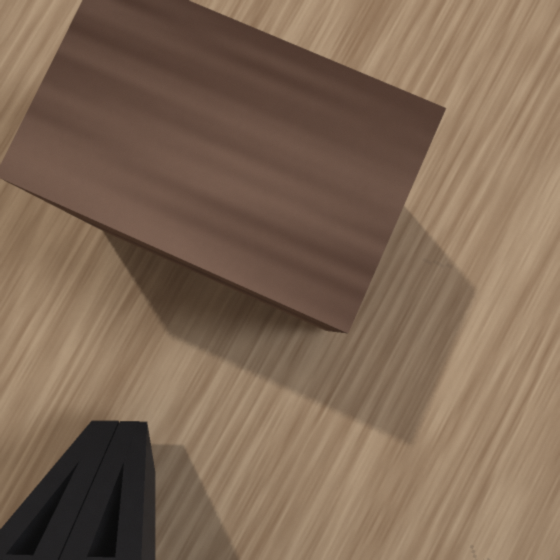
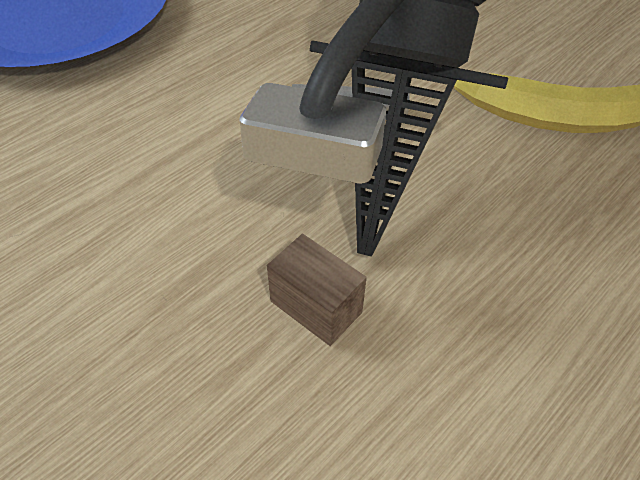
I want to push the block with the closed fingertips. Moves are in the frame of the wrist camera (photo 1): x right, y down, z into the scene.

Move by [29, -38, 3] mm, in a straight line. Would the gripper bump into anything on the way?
Yes.

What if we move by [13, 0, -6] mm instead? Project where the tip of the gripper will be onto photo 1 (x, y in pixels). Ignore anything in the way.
[196, 460]
